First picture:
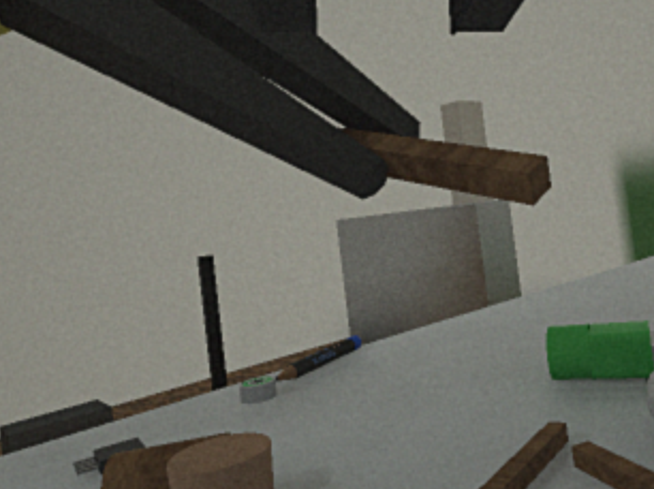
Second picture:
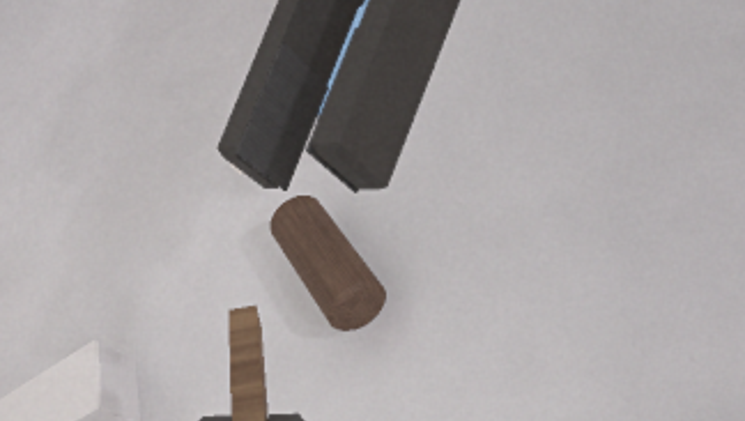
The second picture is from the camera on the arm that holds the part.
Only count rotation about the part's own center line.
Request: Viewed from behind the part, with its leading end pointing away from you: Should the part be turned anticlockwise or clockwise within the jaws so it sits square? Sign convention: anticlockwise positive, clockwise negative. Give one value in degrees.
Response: -9
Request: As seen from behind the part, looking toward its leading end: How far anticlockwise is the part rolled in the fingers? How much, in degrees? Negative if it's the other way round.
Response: 9
